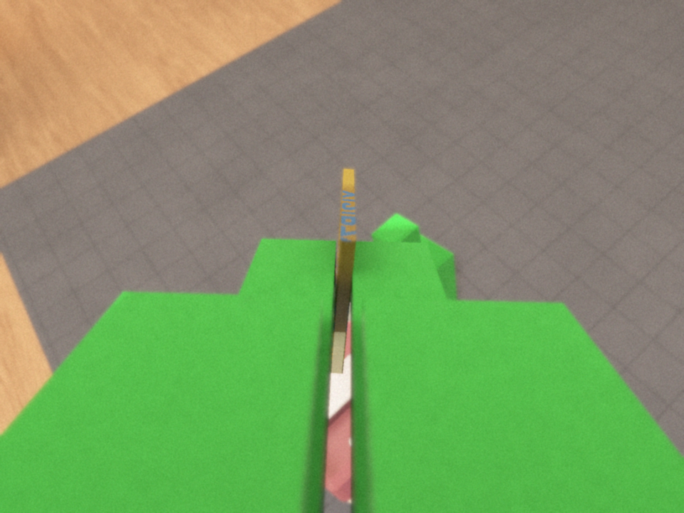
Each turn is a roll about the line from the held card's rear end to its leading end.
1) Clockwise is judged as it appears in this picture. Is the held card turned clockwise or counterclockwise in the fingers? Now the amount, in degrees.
3° clockwise

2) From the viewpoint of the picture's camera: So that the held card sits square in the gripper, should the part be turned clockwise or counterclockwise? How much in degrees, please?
3° counterclockwise
